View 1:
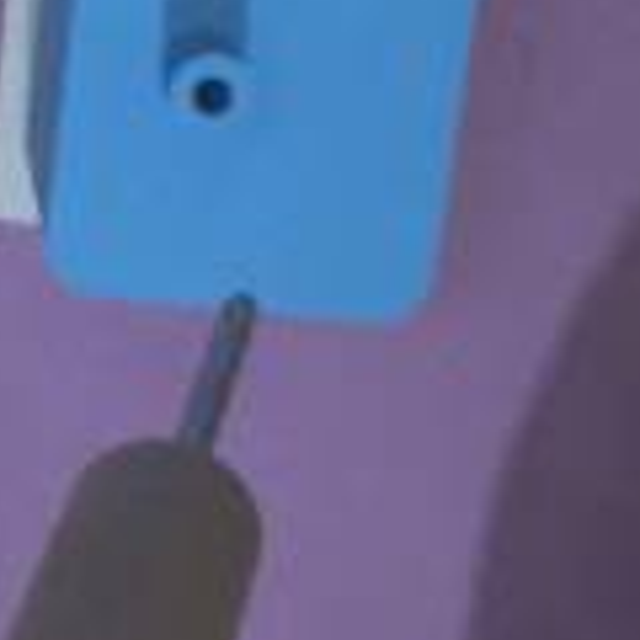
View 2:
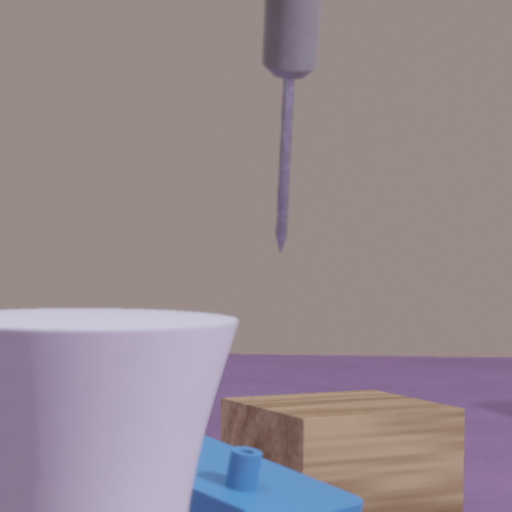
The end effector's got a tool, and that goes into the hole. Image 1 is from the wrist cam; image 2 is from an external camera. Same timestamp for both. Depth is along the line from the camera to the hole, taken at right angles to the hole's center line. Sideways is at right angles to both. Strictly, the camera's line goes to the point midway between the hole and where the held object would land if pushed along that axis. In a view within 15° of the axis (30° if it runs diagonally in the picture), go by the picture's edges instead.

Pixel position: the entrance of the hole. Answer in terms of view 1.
x=212, y=96
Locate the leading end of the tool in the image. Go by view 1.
x=246, y=293
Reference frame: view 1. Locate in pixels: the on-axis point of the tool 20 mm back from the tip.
x=204, y=412
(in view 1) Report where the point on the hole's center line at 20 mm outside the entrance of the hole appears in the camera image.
x=246, y=173
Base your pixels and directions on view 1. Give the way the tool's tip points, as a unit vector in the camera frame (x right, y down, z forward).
[0.18, -0.24, 0.95]
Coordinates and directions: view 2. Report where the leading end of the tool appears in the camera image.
x=280, y=251
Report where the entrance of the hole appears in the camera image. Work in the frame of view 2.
x=246, y=451
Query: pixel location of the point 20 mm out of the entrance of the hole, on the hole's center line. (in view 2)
x=263, y=352
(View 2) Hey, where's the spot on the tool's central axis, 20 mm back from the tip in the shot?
x=285, y=152
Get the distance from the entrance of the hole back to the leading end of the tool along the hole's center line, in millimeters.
41 mm
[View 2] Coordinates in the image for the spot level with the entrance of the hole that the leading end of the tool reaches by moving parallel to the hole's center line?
x=245, y=455
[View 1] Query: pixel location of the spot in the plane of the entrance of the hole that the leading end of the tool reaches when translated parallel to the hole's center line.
x=178, y=117
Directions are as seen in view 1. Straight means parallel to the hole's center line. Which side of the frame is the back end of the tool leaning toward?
Left
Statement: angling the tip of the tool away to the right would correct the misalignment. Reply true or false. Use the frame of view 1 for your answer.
false
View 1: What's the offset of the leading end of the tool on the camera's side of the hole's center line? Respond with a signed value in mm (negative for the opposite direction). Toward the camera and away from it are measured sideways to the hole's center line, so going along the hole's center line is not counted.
-1
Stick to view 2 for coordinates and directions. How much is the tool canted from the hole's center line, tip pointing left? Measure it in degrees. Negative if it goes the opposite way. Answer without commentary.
-6
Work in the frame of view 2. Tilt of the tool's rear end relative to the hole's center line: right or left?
Left
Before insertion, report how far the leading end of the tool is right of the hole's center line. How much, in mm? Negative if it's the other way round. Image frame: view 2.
0
